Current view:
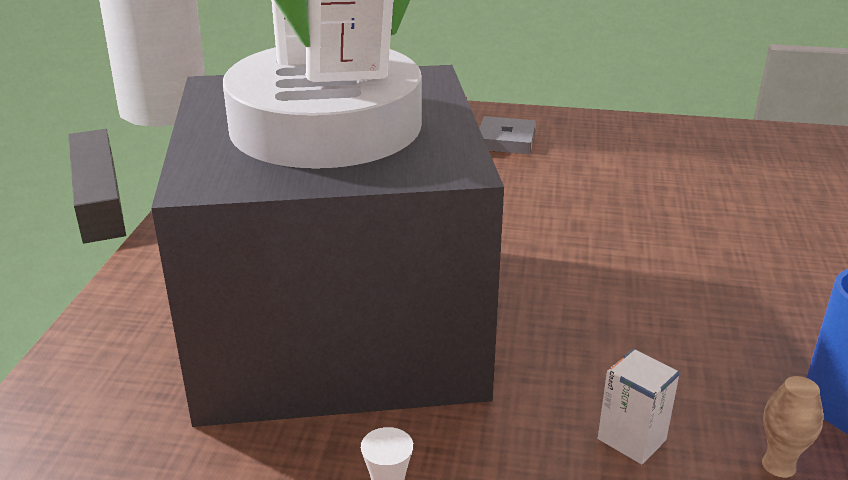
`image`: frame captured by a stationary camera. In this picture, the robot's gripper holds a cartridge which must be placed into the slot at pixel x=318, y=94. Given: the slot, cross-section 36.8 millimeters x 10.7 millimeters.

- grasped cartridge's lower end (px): (347, 76)
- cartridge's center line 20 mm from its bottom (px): (348, 34)
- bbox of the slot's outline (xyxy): [274, 88, 361, 100]
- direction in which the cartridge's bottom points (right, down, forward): [-0.09, 0.78, 0.62]
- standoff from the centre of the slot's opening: 3.1 mm
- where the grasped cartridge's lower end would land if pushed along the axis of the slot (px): (347, 82)
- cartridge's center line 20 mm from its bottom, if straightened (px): (344, 31)
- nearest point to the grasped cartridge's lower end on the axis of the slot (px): (317, 87)

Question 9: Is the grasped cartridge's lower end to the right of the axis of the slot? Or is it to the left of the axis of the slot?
right

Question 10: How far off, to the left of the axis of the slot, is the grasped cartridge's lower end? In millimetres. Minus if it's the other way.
-12.8

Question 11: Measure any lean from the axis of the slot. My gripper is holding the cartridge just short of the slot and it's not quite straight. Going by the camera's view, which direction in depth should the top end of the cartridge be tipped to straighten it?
Away from the camera

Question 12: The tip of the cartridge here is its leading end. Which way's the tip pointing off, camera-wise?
Away from the camera.

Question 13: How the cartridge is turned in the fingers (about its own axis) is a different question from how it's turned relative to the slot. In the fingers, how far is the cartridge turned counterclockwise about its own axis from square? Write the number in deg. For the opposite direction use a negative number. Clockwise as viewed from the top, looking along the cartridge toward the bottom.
-8

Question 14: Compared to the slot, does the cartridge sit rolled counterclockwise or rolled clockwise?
counterclockwise

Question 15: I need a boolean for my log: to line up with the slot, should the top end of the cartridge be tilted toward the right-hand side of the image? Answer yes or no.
no

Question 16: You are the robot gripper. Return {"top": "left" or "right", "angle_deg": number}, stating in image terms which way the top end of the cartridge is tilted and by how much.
{"top": "right", "angle_deg": 4}

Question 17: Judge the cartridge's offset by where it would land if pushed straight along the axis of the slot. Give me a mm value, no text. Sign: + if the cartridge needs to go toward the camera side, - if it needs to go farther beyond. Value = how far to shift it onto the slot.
11.8
